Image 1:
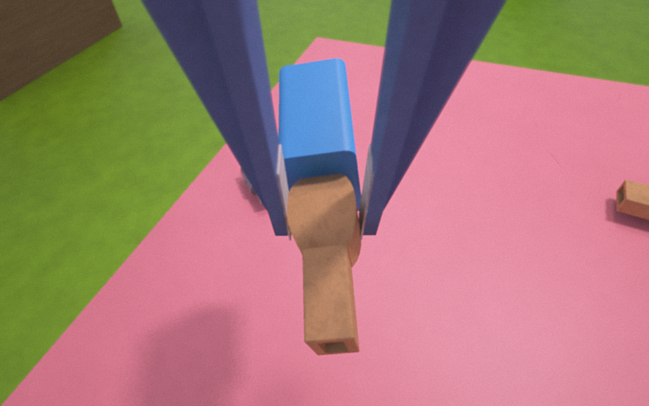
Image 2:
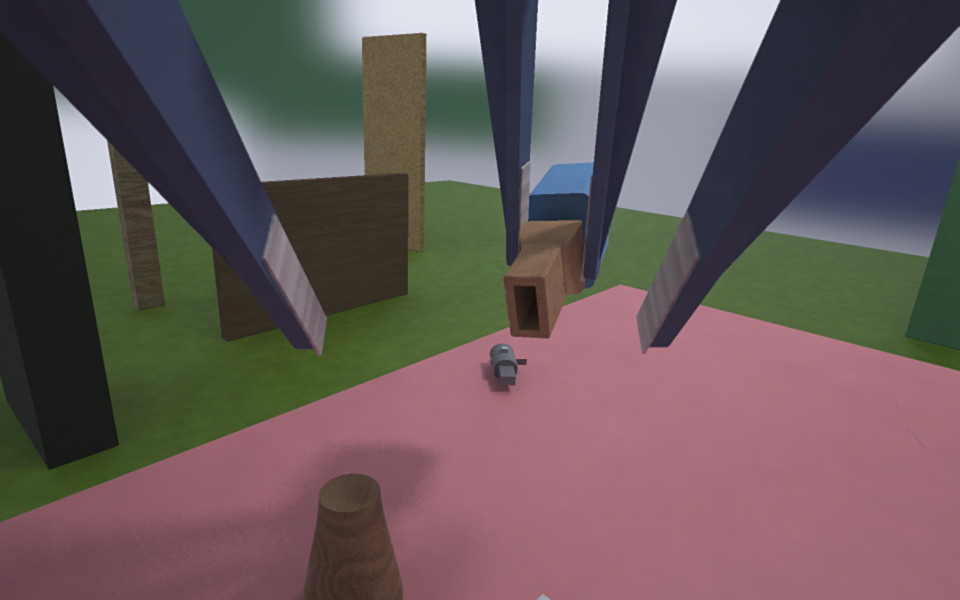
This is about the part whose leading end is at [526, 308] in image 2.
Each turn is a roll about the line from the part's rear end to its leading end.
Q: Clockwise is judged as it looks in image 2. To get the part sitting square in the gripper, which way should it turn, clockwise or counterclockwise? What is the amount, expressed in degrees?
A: clockwise, 8°

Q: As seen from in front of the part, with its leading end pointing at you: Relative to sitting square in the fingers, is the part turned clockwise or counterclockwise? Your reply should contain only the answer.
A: counterclockwise
